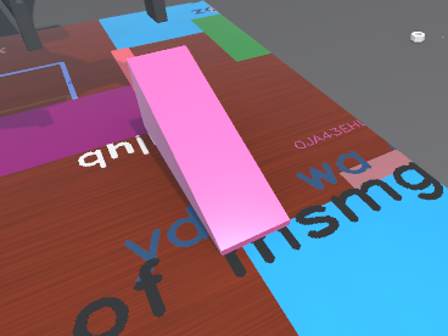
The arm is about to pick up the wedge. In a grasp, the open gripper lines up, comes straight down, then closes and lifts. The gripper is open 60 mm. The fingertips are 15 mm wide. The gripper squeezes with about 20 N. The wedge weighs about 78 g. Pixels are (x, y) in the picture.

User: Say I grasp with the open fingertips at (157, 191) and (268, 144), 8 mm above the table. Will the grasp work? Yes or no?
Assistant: Yes
